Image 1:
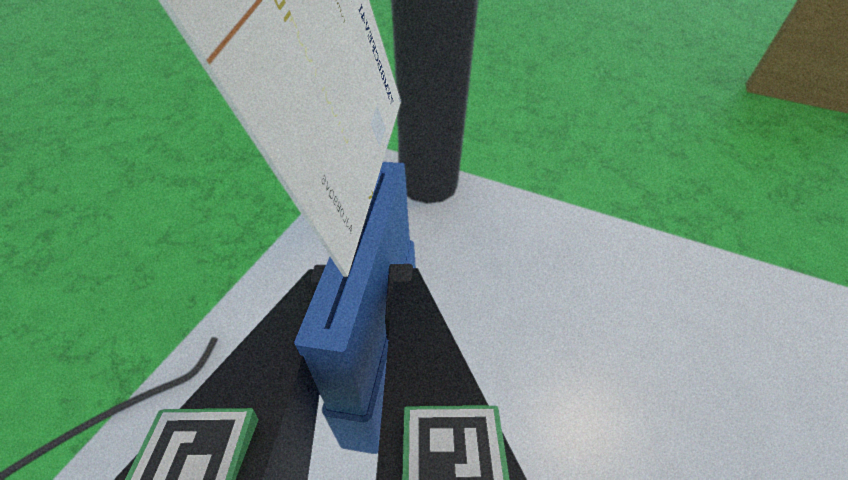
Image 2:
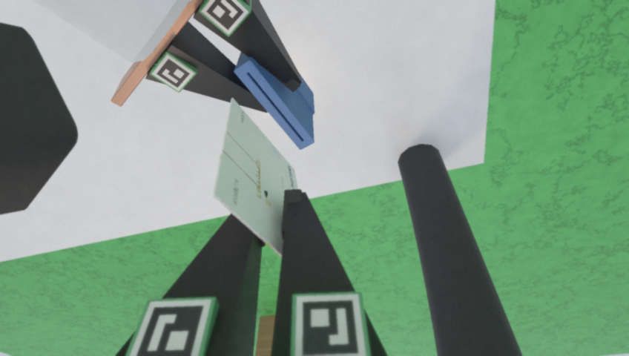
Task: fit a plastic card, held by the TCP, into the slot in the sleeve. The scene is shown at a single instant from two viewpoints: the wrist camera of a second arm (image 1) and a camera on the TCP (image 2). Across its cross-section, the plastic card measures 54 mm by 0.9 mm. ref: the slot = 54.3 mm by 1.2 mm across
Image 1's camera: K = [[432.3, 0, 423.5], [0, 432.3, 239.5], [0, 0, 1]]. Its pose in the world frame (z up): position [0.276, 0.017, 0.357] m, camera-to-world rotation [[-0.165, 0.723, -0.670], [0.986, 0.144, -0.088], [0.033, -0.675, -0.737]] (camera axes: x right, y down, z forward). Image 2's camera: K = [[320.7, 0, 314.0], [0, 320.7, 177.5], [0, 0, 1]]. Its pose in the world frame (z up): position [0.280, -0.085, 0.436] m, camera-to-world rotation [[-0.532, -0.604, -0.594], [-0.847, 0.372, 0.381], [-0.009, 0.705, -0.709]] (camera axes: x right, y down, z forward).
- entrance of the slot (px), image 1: (359, 237)
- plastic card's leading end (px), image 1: (377, 174)
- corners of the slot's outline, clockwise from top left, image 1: (380, 174), (384, 174), (330, 323), (325, 322)
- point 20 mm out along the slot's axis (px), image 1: (347, 177)
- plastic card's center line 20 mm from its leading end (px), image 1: (343, 96)
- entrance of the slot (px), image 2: (277, 110)
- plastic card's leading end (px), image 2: (265, 136)
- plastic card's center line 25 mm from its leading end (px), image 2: (266, 158)
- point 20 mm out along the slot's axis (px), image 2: (275, 129)
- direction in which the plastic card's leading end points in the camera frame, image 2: [-0.15, -0.53, 0.83]
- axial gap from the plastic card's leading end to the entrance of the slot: 22 mm
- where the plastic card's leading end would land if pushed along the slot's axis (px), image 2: (268, 115)
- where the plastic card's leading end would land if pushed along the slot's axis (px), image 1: (386, 240)
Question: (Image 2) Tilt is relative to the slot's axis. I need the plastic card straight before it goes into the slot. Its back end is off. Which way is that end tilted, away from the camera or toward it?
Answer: Toward the camera.
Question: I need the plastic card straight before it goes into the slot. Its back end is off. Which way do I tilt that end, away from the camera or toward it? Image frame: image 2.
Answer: Away from the camera.
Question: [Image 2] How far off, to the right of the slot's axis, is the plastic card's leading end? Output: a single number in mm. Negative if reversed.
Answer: -5
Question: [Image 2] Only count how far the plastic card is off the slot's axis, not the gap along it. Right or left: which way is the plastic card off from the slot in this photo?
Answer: It's off to the left.
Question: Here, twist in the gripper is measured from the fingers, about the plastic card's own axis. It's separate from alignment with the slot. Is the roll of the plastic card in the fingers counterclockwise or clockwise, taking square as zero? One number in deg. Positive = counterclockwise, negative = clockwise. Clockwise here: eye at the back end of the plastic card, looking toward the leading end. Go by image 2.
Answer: 31.2
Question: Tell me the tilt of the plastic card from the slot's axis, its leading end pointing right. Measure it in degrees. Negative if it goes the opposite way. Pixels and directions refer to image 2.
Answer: -4.9
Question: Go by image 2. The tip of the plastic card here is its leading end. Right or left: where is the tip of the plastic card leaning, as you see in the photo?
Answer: left
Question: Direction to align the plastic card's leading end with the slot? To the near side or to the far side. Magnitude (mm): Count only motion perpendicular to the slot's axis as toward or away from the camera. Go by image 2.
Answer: 5 mm to the near side
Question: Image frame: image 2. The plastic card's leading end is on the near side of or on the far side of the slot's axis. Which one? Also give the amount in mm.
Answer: 5 mm to the far side
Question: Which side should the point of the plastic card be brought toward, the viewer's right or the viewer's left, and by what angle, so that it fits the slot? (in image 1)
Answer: The viewer's left, 12.3°
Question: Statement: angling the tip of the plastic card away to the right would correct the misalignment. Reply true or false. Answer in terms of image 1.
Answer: false
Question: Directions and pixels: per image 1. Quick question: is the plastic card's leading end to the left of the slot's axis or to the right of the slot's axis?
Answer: right
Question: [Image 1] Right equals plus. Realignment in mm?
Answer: -7 mm
